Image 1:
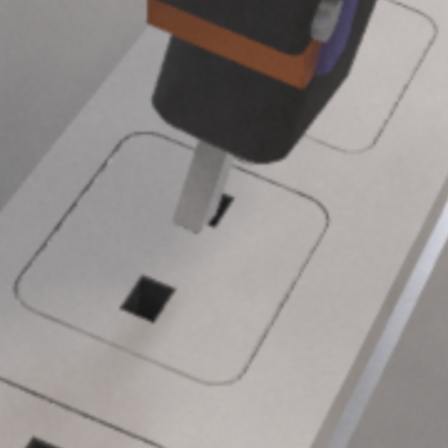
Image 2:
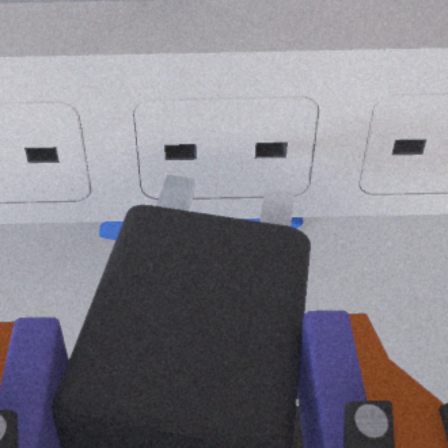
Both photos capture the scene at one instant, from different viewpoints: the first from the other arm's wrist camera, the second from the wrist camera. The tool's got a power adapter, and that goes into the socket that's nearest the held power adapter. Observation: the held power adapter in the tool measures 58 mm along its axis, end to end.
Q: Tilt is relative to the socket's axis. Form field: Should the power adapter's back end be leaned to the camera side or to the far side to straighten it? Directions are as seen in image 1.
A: The back end should be leaned 11° to the camera side.

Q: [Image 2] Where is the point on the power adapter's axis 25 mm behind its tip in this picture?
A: (208, 281)

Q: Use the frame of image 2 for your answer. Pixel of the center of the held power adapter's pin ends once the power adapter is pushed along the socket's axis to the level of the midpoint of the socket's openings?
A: (226, 139)

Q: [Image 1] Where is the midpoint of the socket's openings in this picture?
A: (179, 250)

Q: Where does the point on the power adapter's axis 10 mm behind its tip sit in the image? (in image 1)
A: (241, 126)

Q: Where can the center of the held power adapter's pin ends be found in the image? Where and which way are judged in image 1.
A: (220, 186)

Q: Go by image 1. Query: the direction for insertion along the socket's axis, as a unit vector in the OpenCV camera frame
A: [-0.23, 0.64, 0.73]

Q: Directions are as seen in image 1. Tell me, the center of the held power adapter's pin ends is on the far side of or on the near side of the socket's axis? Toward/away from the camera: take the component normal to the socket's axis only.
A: near side

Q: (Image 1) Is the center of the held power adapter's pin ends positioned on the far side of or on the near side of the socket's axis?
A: near side

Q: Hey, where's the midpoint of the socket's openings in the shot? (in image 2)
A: (225, 151)

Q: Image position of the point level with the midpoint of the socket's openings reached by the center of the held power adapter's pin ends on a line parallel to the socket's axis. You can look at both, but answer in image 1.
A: (204, 262)

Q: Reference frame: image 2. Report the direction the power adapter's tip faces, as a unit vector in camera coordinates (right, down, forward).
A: [0.20, -0.55, 0.81]

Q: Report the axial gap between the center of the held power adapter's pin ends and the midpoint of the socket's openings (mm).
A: 15.4

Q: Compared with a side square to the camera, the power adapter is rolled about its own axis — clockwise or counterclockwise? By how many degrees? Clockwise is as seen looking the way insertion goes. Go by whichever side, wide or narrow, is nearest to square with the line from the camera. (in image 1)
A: 10° clockwise

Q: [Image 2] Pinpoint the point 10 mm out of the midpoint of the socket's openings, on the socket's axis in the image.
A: (227, 182)

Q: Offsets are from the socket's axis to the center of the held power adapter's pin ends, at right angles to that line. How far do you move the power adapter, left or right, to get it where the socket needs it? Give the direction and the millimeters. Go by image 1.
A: 3.9 mm left

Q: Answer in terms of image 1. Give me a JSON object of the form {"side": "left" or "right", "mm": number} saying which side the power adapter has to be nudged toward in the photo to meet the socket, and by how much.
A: {"side": "left", "mm": 3.9}

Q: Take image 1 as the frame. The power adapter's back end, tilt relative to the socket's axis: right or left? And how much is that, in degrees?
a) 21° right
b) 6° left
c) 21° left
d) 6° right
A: d

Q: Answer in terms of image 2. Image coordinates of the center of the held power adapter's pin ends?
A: (229, 188)

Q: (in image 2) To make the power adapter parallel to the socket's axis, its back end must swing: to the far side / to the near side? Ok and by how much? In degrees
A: 4° to the far side

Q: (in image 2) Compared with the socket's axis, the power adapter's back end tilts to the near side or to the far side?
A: near side
